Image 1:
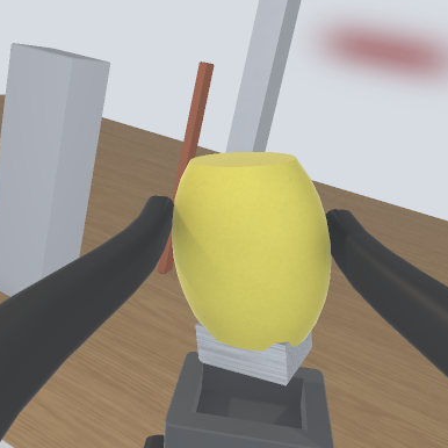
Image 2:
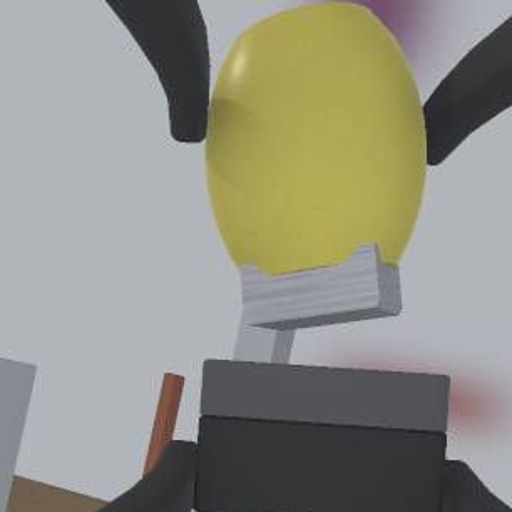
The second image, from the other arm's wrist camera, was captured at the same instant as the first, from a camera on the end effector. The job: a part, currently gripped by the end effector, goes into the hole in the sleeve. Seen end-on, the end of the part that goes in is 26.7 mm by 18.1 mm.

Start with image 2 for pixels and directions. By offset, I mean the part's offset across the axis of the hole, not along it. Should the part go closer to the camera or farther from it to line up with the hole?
Closer

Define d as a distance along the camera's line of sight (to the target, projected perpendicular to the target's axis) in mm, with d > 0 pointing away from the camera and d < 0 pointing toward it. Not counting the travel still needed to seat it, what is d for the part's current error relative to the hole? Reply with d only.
2

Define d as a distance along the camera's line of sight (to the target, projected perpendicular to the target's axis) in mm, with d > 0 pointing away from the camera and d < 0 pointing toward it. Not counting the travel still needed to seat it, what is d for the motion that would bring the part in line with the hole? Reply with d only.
-2

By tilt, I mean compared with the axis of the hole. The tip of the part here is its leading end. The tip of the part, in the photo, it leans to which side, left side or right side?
right

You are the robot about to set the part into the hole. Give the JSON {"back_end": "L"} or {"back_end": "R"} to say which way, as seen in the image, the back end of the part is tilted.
{"back_end": "L"}
